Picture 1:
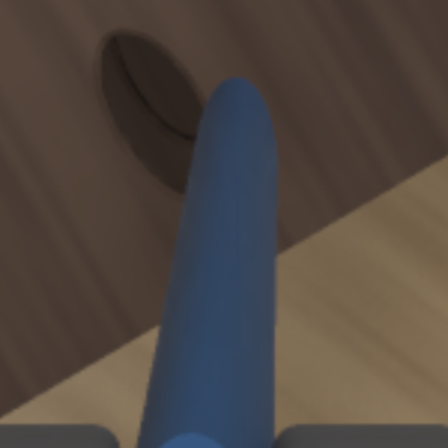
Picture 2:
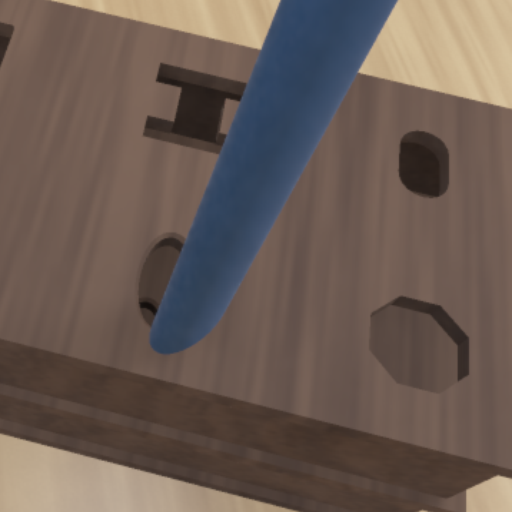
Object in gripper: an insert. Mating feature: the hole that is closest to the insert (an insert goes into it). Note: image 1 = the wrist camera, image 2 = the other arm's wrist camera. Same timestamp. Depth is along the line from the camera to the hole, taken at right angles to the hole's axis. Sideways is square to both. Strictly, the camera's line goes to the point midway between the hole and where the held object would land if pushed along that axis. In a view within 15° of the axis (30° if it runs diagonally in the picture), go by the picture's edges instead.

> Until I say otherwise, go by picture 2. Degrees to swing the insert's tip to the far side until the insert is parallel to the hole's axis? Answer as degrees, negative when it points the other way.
+1
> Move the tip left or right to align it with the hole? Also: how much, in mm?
5.8 mm left
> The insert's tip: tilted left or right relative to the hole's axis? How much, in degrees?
1 degree right
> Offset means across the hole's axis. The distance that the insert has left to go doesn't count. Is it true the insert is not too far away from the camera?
Yes
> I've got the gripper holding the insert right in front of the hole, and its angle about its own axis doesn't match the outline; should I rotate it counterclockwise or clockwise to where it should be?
Rotate it 31° counterclockwise.
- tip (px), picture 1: (235, 167)
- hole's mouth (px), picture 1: (158, 116)
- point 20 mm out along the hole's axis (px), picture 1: (150, 163)
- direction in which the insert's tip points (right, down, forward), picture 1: [0.04, 0.01, 1.00]
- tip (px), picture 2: (190, 315)
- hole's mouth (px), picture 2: (165, 279)
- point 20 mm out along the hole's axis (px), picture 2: (194, 212)
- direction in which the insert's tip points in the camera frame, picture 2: [-0.06, 0.48, 0.88]
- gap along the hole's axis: 3.7 mm
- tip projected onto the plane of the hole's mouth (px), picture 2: (184, 325)
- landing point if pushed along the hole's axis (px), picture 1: (235, 158)
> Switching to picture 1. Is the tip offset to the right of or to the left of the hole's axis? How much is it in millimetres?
7.5 mm right
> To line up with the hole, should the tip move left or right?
left
